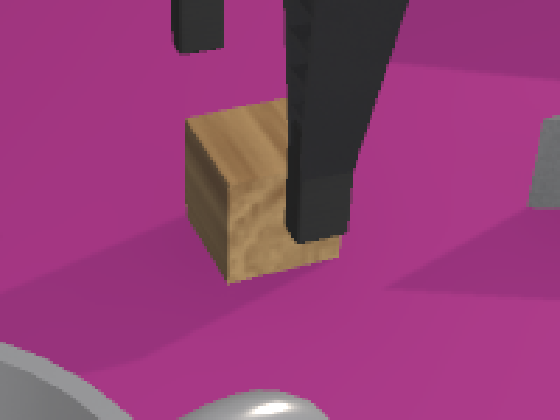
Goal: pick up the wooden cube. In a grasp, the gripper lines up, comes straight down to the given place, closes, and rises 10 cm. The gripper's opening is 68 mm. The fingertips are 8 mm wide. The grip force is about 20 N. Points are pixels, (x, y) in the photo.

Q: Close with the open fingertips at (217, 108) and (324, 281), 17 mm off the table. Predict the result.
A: It's held firmly, and lifts cleanly.
